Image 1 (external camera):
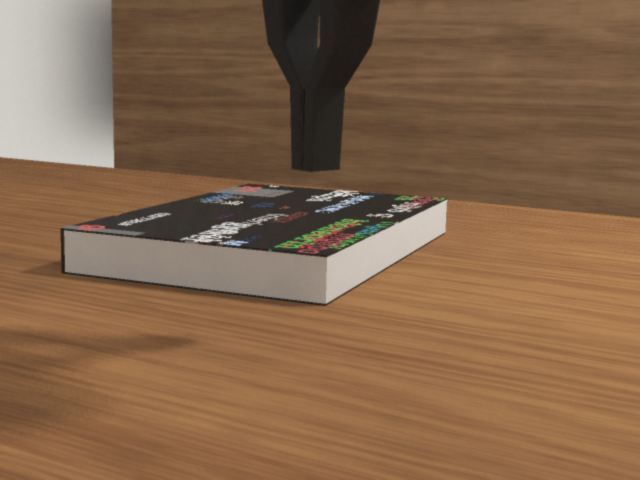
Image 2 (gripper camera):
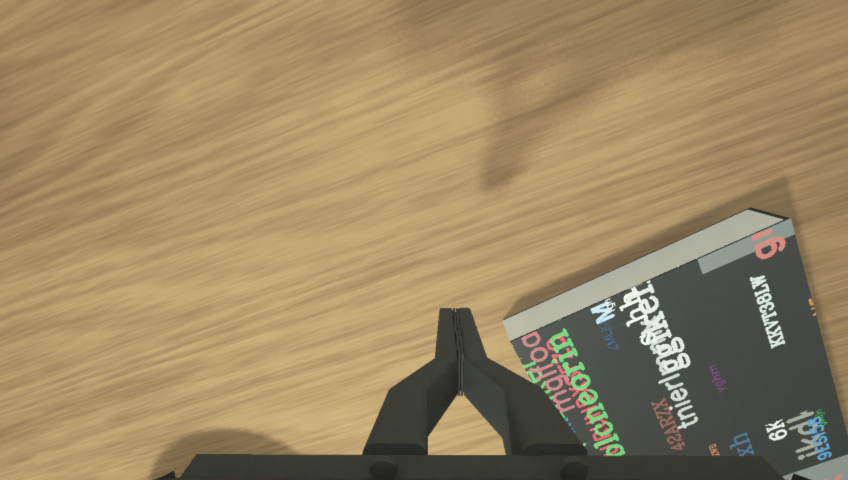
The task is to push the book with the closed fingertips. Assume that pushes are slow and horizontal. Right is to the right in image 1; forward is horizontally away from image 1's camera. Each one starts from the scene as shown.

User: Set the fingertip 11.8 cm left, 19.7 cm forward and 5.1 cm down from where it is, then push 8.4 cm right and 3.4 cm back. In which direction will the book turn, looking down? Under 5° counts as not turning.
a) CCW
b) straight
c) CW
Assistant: b

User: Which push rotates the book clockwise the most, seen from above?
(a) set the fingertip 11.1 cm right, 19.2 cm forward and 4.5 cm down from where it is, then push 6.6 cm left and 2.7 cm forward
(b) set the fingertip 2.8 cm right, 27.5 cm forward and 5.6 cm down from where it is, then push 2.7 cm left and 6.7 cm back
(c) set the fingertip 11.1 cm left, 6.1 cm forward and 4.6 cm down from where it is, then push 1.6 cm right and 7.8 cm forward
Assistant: (c)

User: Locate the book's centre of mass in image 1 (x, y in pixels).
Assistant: (278, 231)

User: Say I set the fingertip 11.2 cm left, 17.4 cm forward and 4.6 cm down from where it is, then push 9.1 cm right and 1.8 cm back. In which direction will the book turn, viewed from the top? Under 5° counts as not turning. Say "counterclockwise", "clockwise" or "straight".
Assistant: straight

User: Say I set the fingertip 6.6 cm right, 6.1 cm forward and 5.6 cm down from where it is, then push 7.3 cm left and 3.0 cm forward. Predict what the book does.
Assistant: It slides, and turns clockwise by about 15° (seen from above).

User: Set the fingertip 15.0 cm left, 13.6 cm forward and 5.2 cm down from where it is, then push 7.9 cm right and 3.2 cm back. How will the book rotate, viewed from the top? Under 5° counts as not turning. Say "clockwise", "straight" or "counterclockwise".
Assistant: counterclockwise

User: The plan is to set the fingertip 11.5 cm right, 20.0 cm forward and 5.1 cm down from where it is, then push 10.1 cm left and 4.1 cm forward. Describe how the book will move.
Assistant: It slides, and turns counterclockwise by about 25° (seen from above).

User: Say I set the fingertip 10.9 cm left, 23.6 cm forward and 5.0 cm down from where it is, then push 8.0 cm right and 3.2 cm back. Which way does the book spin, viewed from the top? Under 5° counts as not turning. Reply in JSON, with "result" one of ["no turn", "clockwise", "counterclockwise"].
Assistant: {"result": "clockwise"}

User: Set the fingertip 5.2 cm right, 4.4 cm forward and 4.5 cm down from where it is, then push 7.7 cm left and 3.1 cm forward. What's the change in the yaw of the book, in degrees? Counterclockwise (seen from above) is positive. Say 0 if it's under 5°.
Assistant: -18

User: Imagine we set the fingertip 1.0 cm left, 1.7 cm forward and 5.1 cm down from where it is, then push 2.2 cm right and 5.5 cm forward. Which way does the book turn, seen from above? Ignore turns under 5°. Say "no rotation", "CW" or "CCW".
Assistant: CCW

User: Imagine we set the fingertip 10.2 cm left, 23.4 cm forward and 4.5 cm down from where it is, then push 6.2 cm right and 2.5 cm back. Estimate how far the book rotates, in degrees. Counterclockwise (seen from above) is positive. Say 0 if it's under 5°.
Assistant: -12
